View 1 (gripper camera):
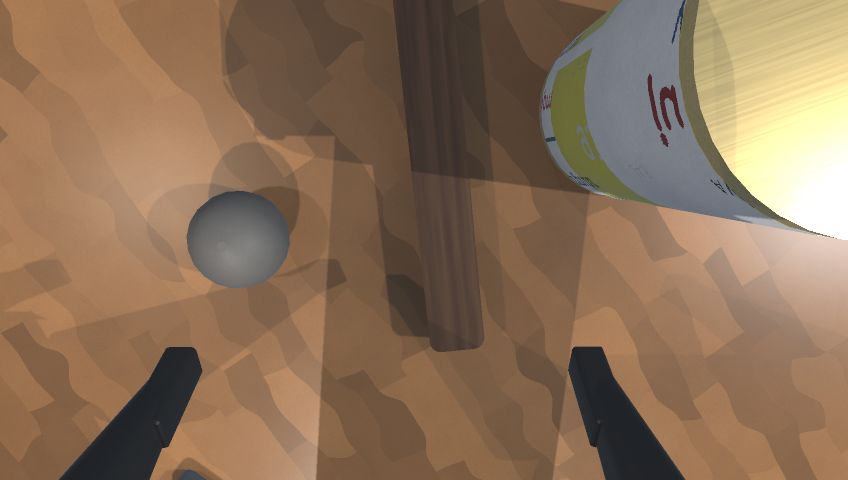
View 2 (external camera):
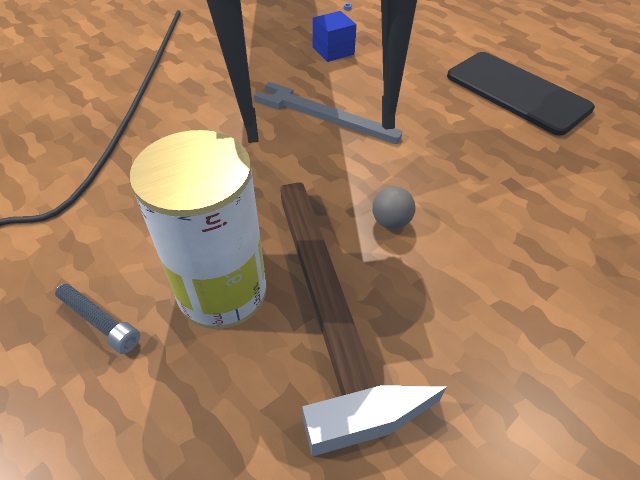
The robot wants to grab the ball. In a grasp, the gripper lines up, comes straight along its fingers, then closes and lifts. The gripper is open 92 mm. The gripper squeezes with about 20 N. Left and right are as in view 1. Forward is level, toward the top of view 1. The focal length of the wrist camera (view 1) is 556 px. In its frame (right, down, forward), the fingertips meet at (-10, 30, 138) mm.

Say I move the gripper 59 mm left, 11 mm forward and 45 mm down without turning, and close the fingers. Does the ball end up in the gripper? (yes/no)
no

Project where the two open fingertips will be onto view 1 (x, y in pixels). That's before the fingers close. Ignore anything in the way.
(75, 279) and (355, 278)

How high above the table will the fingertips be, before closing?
36 mm

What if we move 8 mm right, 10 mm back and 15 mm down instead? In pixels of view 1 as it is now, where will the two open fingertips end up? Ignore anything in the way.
(253, 374) and (583, 373)

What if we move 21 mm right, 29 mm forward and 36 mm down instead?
(309, 227) and (611, 227)
